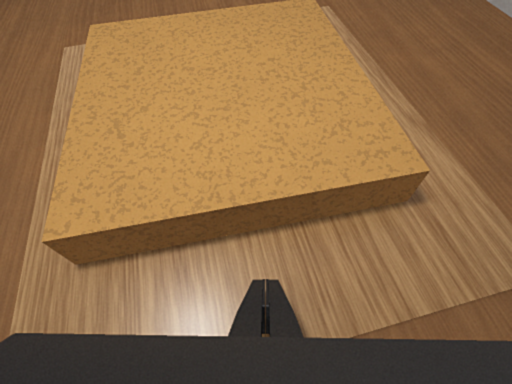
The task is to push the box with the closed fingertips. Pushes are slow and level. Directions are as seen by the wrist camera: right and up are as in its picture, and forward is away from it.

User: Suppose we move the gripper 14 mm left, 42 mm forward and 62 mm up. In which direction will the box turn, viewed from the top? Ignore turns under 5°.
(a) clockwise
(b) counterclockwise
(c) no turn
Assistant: c

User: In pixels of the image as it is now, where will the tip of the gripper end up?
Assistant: (242, 176)

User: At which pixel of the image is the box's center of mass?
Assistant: (223, 98)

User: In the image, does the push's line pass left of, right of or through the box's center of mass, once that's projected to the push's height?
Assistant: Through it
